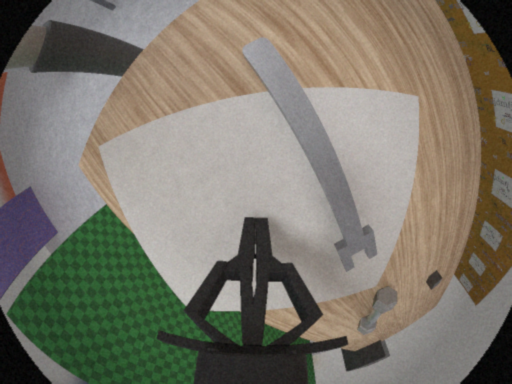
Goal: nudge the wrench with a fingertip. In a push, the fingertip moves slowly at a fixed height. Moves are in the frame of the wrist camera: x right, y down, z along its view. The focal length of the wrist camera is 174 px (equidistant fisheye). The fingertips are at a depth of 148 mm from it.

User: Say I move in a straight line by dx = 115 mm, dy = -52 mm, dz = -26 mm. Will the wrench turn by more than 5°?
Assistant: Yes

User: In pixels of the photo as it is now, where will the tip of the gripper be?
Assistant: [386, 163]
